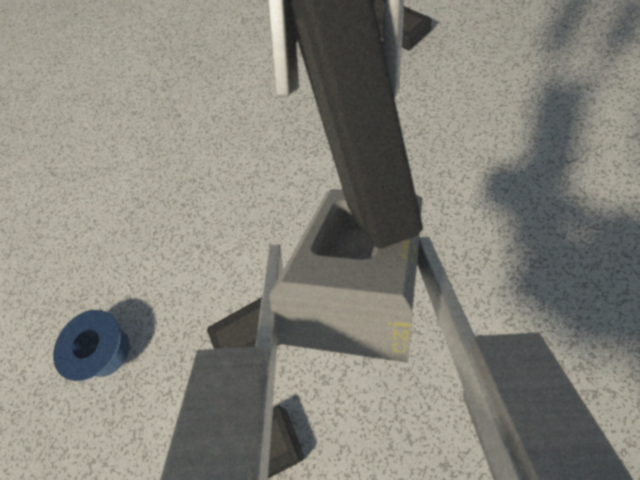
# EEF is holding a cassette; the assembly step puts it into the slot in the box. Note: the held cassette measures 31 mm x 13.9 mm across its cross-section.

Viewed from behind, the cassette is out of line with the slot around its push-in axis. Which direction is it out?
Counterclockwise
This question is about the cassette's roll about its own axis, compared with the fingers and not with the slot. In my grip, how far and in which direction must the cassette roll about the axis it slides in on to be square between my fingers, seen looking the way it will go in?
25° clockwise
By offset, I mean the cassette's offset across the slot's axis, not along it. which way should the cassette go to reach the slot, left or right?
left
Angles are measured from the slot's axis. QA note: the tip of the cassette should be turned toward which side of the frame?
Left
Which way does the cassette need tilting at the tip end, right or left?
Left
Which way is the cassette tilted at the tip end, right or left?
Right
